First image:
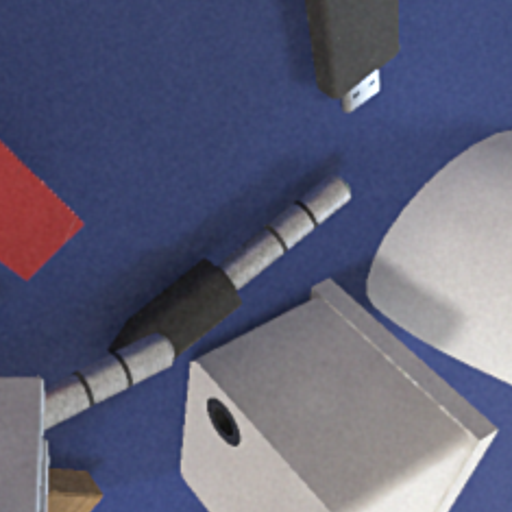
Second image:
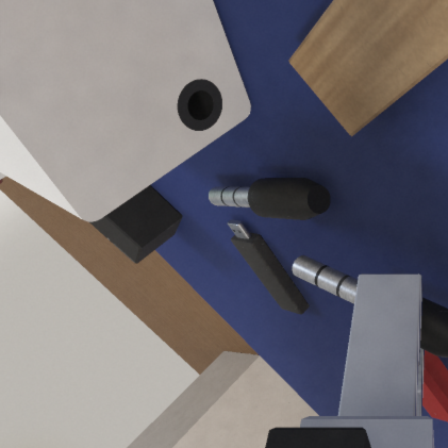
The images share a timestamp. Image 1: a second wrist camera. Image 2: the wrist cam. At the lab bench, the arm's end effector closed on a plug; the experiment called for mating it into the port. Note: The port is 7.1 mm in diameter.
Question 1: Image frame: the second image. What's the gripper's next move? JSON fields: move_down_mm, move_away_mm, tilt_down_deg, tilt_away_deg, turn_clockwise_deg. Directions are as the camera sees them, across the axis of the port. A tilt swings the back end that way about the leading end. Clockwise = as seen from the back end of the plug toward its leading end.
{"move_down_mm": -27.1, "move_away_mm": -34.0, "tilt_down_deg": 1, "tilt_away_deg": 0, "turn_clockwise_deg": 0}
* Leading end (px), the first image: (166, 346)
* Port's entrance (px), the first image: (223, 421)
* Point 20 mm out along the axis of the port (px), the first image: (148, 463)
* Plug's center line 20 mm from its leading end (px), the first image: (66, 397)
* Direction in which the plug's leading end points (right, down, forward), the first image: [0.86, -0.42, 0.28]
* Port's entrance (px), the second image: (200, 105)
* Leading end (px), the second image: (297, 264)
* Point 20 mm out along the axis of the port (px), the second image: (261, 129)
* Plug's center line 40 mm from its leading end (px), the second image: (416, 319)
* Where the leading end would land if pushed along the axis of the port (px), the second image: (248, 239)
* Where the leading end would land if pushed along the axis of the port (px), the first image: (256, 301)

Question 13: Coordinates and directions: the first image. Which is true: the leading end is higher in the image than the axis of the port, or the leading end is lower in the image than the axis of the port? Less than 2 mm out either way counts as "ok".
Higher

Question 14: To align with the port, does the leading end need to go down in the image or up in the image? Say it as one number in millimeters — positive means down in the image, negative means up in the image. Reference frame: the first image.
18.0

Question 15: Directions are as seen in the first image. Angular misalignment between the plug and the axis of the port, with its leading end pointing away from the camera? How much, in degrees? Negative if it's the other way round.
-1
